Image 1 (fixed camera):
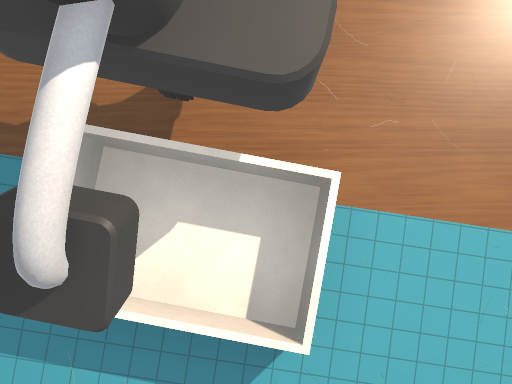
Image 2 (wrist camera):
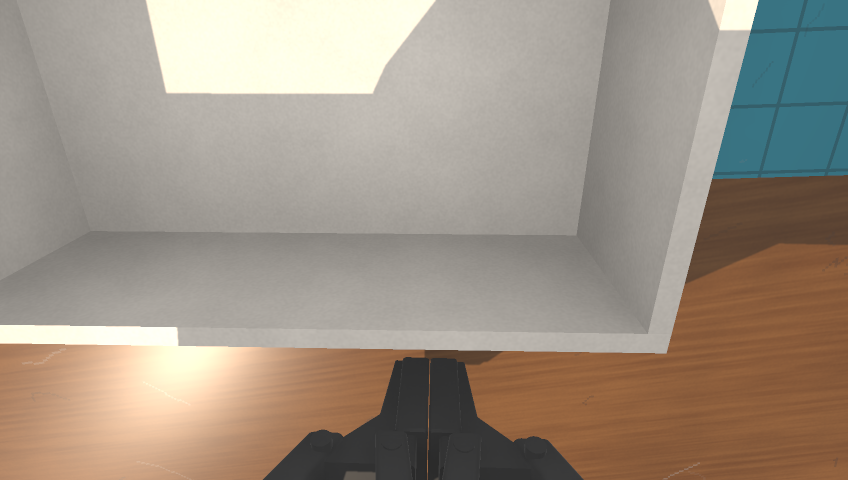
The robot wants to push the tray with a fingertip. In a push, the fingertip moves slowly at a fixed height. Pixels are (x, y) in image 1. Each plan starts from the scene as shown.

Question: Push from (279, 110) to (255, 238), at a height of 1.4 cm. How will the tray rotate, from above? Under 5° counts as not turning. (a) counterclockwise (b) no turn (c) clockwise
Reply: c

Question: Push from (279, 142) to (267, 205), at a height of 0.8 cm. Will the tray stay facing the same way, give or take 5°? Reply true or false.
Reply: false

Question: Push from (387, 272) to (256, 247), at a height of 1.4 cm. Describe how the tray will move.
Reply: It slides along with almost no turn.
